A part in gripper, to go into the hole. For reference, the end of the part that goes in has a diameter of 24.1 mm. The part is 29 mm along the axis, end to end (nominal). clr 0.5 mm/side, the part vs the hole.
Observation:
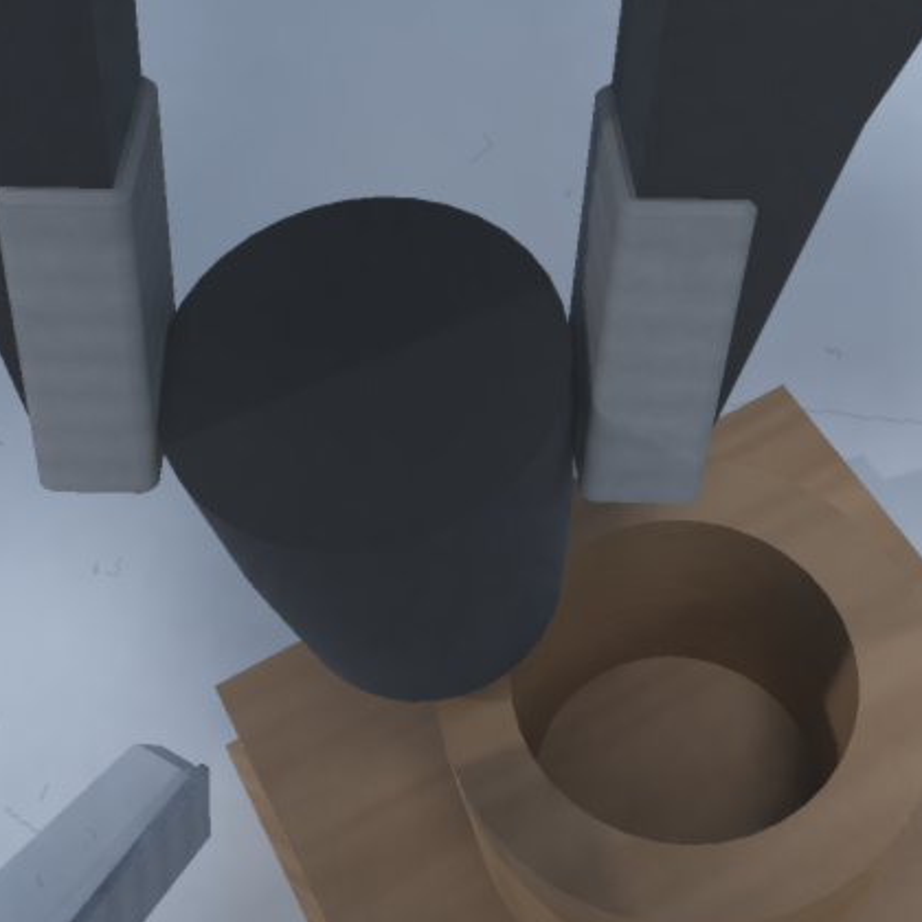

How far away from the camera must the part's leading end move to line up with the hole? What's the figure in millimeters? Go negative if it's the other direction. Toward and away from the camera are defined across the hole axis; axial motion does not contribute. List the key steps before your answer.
Lower end at (425, 572), hole at (680, 673)
Gap along the axis ≈ 3.4 mm
Pushed straight in, it lands at (430, 590)
Its miss has a component of 112.5 px away from the camera
Scale that way ≈ 12.44 px/mm
Offset = 112.5 / 12.44 = 9.0 mm
Answer: -9.0

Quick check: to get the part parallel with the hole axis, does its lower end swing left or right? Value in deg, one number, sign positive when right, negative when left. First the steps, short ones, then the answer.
Lower end at (425, 572)
20 mm back along its center line: (381, 436)
If it were straight, that would be at (386, 443)
The difference has a component of 4.8 px left
At about 15.43 px/mm, that's 4.8 / 15.43 = 0.3 mm
Its back end leans asin(0.3 / 20) = 1° that way, so its lower end points right
Answer: -1

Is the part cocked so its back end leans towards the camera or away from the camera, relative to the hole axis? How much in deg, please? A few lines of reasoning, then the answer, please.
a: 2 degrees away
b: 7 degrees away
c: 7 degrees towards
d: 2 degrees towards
If it were straight, the part would be seen about 25° from end-on
It's seen about 27° from end-on
Its back end leans 27 - 25 = 2° away from the camera, so its lower end points towards the camera
Answer: a

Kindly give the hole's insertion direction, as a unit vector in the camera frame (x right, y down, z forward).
[0.16, 0.50, 0.85]

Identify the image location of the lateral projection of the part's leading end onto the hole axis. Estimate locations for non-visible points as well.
(681, 656)
